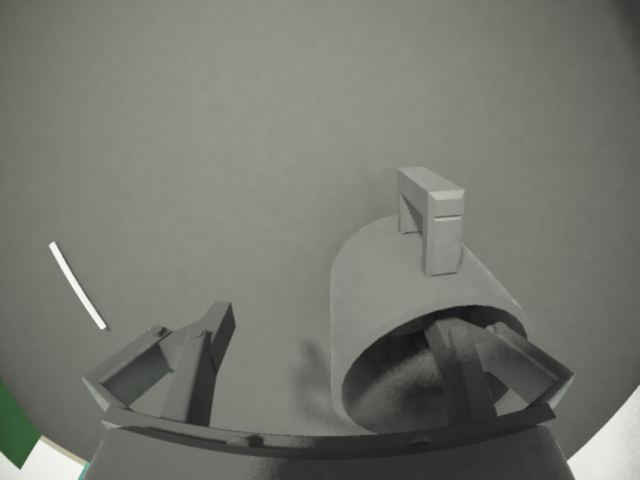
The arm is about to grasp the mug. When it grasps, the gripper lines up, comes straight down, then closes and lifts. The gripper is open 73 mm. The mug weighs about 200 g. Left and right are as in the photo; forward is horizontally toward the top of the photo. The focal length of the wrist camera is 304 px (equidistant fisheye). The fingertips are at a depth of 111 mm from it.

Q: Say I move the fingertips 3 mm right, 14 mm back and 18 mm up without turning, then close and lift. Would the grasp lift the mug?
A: Yes

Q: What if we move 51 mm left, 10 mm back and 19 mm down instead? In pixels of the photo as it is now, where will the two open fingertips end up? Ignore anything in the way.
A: (152, 299) and (295, 306)

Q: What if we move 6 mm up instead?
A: (229, 324) and (427, 323)

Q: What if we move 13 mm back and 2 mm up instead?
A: (237, 344) and (418, 342)

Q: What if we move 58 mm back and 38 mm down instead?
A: (265, 353) and (388, 353)

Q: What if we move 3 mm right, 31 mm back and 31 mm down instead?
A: (262, 327) and (402, 326)

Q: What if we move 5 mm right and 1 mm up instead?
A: (245, 316) and (435, 313)
